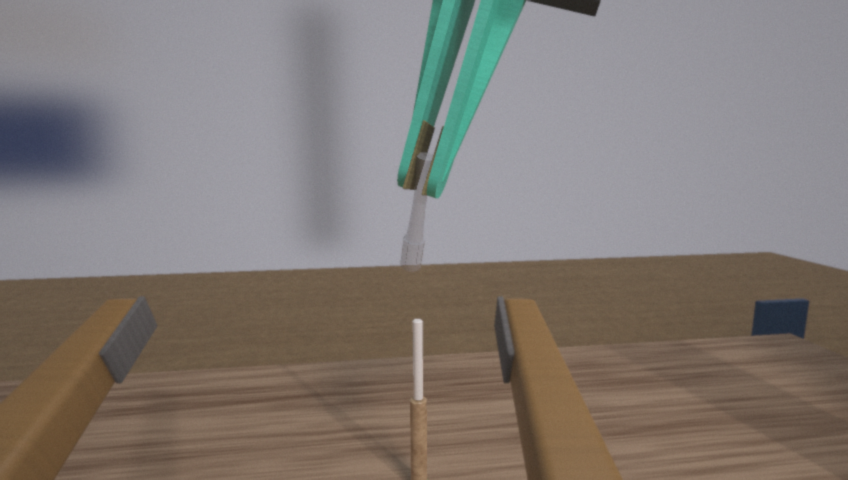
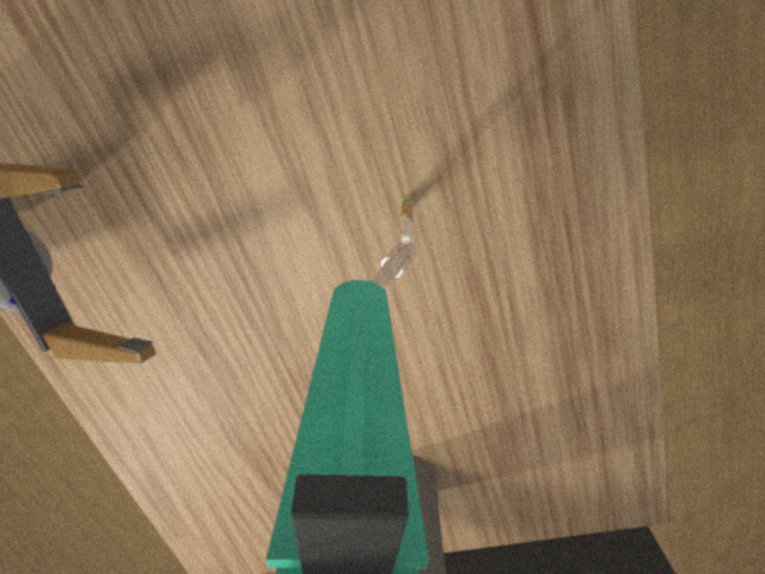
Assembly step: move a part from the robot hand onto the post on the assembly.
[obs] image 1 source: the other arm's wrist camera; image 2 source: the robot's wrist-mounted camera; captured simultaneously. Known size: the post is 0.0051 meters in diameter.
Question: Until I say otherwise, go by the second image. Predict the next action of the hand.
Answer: Swing the part's rear end 21° right and 13° to the near side, pivoting on its leading end. Shift the part 3.4 mm to the far side. Then slide it straight on.
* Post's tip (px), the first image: (417, 320)
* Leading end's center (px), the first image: (410, 265)
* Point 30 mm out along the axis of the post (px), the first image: (416, 263)
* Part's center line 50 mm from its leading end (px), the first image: (423, 177)
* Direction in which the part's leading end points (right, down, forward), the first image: [-0.13, 0.82, 0.55]
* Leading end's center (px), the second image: (406, 250)
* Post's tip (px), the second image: (406, 239)
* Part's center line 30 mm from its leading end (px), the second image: (379, 283)
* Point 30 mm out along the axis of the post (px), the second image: (405, 257)
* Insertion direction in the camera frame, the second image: [0.07, -0.38, 0.92]
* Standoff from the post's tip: 28.9 mm
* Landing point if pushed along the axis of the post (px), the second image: (406, 233)
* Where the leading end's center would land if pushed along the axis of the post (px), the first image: (411, 319)
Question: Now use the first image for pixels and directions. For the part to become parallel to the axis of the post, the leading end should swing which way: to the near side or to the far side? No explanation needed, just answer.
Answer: Near side
